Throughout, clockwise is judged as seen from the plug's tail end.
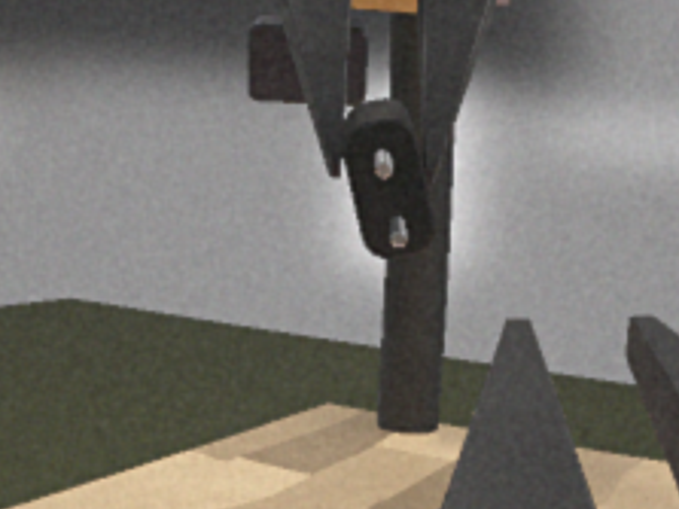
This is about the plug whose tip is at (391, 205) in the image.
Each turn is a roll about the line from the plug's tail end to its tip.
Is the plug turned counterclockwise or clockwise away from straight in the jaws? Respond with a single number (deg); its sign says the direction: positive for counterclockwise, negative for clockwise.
-16.0
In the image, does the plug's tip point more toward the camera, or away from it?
toward
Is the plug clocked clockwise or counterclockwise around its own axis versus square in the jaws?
clockwise
